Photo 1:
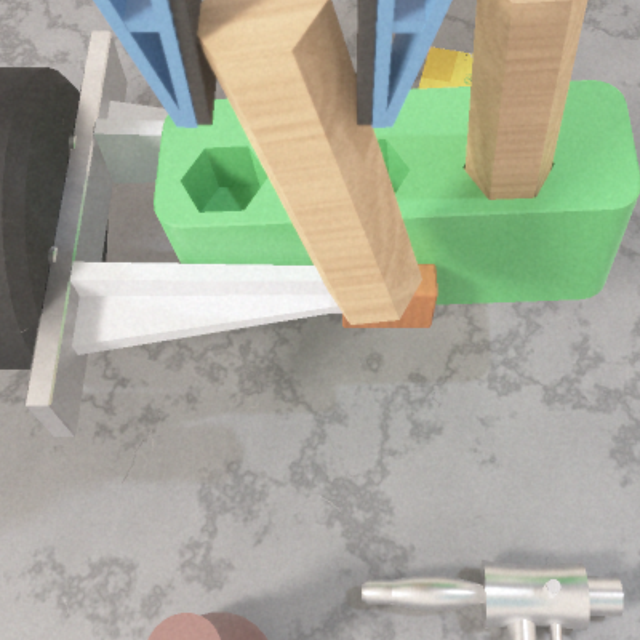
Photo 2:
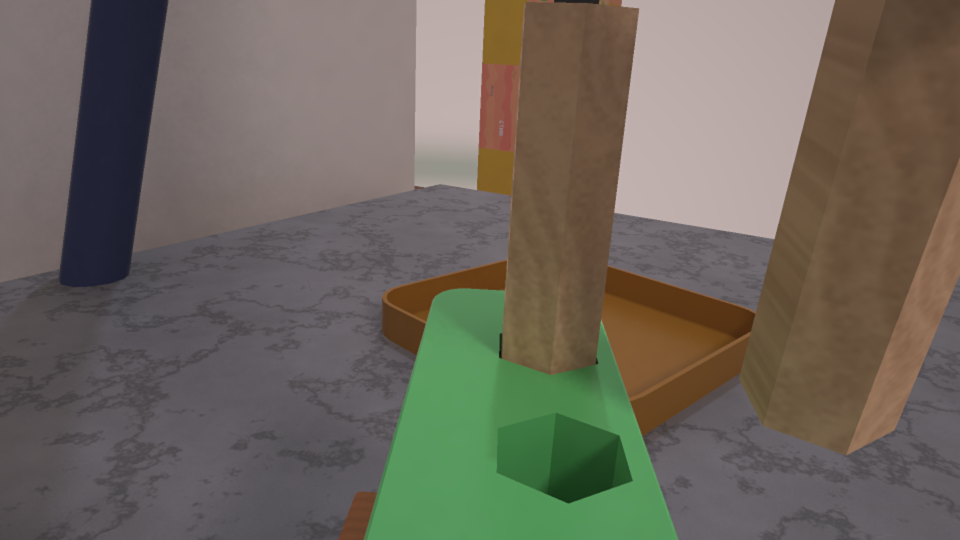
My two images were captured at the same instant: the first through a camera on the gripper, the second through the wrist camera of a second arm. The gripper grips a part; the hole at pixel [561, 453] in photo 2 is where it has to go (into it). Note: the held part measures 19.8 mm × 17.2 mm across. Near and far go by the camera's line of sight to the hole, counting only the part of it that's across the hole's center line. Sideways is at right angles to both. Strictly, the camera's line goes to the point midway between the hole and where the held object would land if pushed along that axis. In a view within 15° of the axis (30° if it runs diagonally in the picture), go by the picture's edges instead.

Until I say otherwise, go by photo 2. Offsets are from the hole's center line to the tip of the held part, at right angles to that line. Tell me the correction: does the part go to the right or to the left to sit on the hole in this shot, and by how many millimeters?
To the left, 31.4 millimeters
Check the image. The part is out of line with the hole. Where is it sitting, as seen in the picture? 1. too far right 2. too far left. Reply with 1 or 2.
1
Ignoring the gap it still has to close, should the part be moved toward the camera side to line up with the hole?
Yes
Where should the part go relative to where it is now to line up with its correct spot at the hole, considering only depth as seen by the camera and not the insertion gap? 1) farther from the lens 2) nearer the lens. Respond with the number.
2
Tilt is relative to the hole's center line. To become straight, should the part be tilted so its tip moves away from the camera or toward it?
It should be tilted so its tip moves toward the camera.
